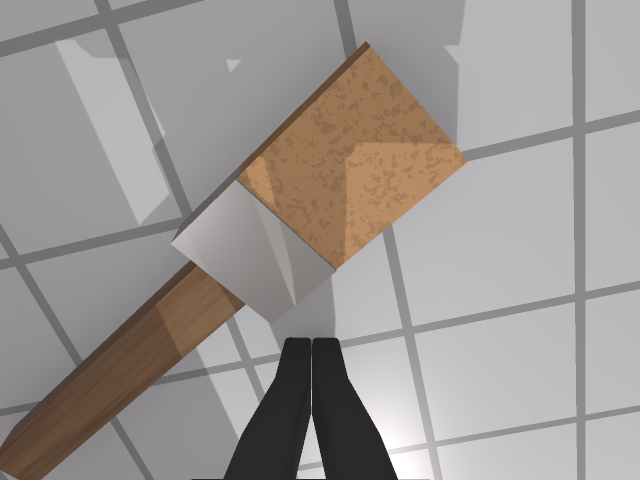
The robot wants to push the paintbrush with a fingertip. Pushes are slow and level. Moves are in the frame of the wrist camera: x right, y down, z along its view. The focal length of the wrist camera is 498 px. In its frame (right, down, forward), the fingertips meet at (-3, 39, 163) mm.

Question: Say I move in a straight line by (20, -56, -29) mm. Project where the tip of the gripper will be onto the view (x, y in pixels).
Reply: (383, 177)

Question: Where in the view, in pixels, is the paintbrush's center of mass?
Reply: (212, 286)

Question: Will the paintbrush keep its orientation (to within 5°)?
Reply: No
